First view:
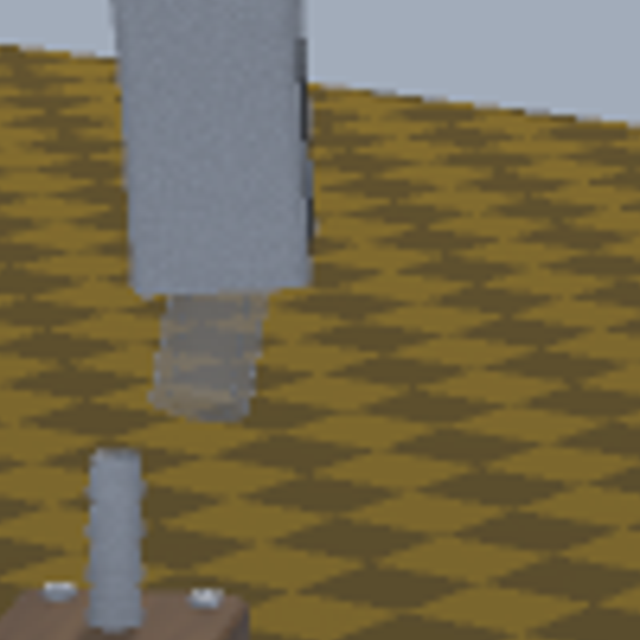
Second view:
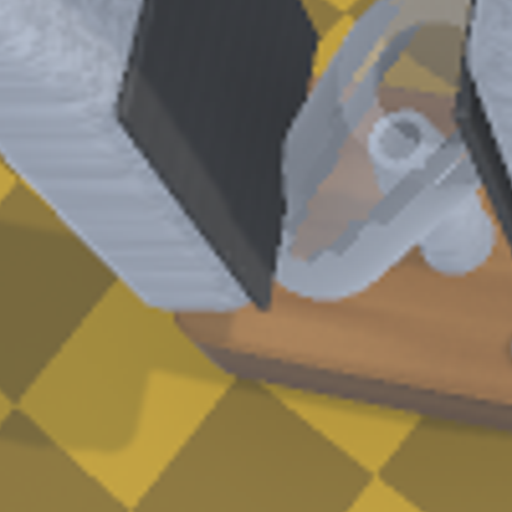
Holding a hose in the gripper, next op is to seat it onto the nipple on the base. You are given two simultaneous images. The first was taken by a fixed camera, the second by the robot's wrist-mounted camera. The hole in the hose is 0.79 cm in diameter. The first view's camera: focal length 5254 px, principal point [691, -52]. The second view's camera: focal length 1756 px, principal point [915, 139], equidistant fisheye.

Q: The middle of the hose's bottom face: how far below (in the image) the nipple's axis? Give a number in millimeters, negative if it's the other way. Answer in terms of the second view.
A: 11
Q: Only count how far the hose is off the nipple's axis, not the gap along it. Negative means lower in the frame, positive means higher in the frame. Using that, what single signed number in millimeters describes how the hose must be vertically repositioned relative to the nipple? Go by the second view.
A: +11 mm
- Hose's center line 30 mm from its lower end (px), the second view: [403, 125]
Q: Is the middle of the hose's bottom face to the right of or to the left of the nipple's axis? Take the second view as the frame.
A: Left
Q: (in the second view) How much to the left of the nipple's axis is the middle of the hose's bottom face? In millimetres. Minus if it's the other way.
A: 3
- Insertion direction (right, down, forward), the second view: [-0.01, 0.43, 0.90]
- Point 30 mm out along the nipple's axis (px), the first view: [117, 225]
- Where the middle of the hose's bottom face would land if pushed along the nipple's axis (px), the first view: [198, 462]
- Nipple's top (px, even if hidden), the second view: [400, 140]
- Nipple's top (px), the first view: [115, 455]
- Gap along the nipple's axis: 7 mm
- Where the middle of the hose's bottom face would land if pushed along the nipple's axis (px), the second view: [347, 255]
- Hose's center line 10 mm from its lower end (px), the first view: [211, 333]
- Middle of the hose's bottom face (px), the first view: [199, 408]
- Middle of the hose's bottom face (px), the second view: [322, 223]
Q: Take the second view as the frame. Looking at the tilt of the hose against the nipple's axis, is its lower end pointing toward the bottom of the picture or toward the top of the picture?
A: Up
